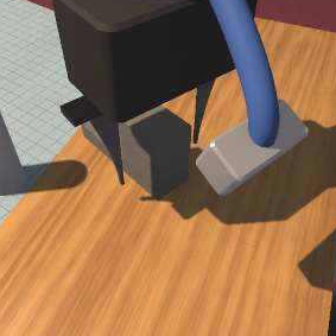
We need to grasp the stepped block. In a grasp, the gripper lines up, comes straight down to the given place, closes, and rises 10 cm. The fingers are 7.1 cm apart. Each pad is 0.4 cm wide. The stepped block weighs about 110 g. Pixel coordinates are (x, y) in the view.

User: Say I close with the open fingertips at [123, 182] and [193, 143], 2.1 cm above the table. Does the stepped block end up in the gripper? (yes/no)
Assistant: yes
